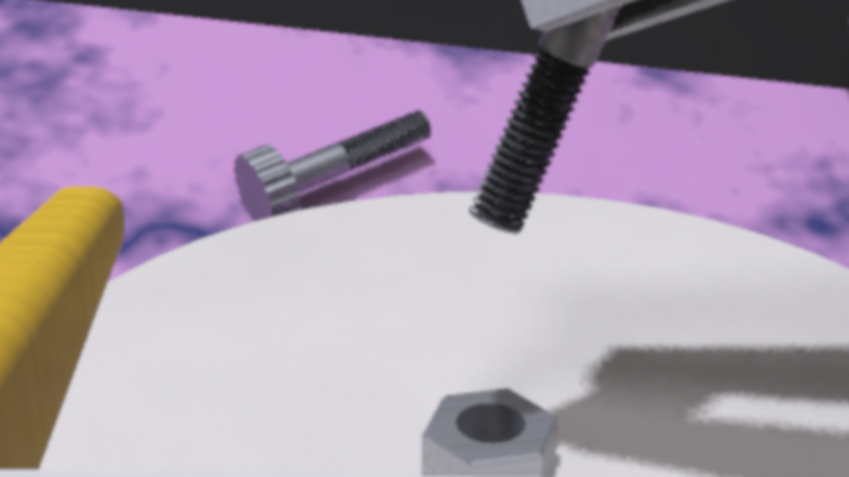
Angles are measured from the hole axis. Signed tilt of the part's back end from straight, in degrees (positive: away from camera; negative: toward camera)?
+12°

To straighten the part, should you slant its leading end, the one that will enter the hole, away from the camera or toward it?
away

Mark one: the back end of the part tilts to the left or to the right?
right
